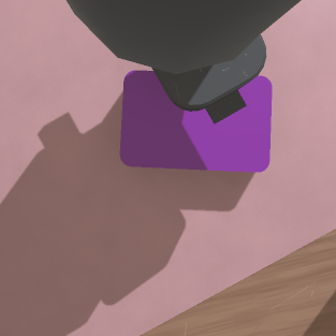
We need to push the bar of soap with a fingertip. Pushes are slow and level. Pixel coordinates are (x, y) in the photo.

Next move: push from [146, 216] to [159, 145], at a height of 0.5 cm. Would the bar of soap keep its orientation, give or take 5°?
No.

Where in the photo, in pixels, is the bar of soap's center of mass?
[195, 121]

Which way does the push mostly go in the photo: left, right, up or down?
up
